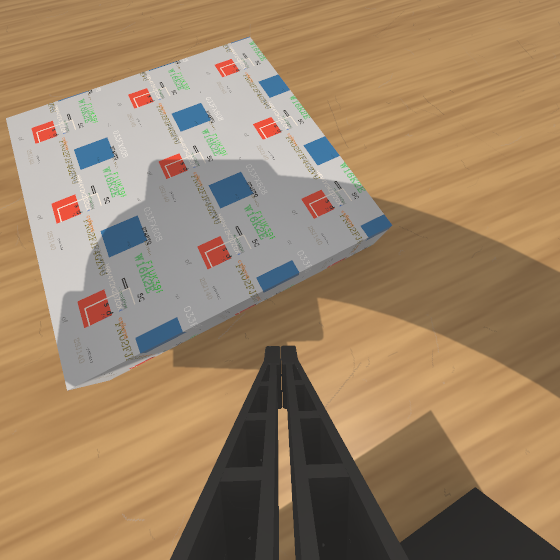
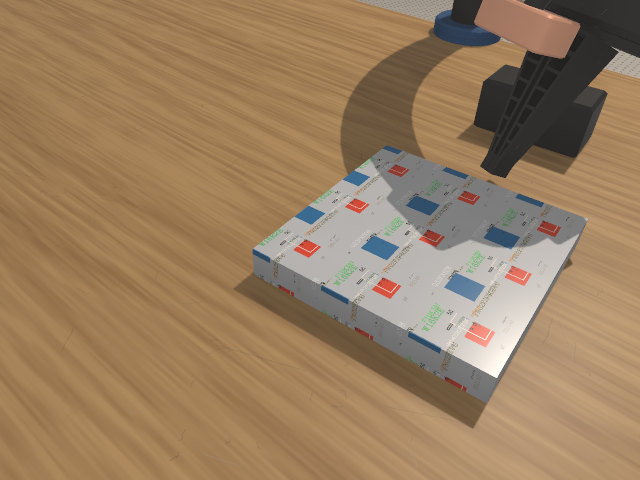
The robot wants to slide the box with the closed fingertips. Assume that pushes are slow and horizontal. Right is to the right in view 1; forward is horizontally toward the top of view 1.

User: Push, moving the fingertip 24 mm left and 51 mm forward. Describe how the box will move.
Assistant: It slides along with almost no turn.

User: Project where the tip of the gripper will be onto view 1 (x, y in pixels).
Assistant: (236, 264)
